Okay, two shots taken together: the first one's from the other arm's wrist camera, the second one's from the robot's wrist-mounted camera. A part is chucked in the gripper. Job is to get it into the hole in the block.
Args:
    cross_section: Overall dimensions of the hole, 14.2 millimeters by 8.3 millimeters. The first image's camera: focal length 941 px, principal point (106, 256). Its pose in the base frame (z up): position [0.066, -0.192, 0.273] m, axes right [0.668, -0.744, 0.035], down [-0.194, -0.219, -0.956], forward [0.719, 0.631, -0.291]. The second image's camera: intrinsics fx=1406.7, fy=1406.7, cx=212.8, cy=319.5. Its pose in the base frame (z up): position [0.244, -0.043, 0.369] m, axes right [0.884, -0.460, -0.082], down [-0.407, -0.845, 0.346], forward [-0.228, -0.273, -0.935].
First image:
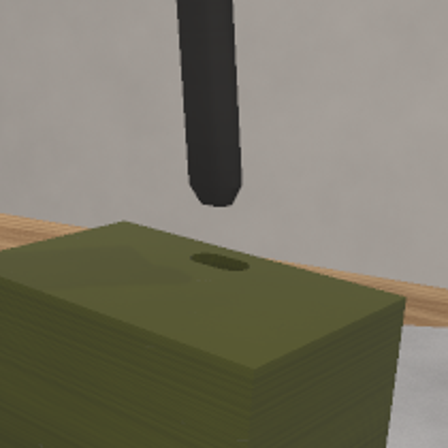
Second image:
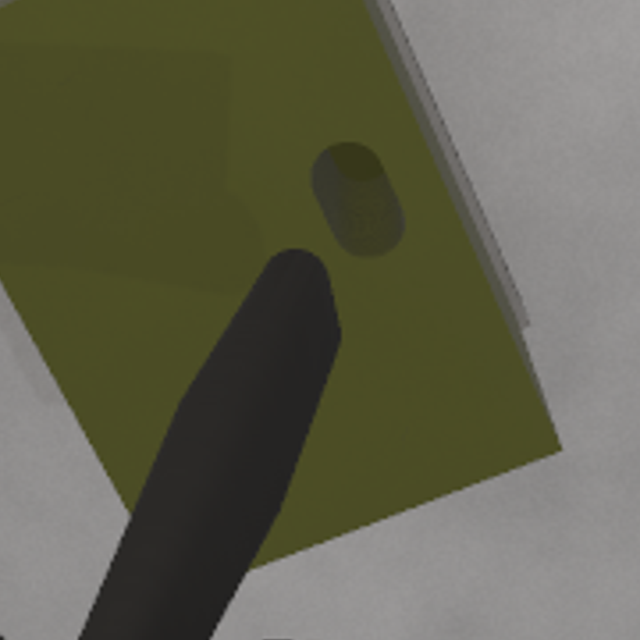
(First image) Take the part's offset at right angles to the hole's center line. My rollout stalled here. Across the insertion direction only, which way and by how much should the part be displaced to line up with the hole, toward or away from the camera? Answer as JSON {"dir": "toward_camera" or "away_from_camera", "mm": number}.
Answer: {"dir": "away_from_camera", "mm": 8.3}

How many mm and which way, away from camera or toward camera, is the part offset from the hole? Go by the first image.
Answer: 8.3 mm toward the camera.

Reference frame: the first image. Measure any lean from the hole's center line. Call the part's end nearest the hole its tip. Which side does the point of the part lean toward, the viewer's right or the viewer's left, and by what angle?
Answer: The viewer's right, 7.3°

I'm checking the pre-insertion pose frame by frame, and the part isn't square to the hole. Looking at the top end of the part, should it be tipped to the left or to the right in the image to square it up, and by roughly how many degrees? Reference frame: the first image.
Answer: To the right, about 7.3°

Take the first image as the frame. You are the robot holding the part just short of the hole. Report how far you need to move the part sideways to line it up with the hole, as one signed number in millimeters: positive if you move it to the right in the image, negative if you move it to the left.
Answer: +1.6 mm

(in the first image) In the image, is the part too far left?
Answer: Yes

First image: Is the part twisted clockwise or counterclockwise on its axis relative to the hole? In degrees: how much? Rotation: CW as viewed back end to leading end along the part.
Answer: clockwise, 12.0°

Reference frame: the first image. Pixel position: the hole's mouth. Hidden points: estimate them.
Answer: (219, 261)

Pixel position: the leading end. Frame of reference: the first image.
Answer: (216, 203)

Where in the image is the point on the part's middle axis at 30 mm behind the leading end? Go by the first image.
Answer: (207, 52)

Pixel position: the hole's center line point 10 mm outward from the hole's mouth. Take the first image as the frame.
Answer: (223, 216)

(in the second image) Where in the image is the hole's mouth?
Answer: (357, 201)

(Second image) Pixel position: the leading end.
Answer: (307, 297)

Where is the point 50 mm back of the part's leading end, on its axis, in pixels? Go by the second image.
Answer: (215, 487)

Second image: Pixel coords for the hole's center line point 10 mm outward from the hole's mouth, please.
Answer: (359, 226)

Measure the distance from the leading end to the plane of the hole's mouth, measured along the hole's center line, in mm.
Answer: 14.8 mm

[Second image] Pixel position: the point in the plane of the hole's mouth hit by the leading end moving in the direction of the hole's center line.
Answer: (309, 254)

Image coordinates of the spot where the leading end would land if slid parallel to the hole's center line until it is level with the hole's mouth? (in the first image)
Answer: (211, 272)
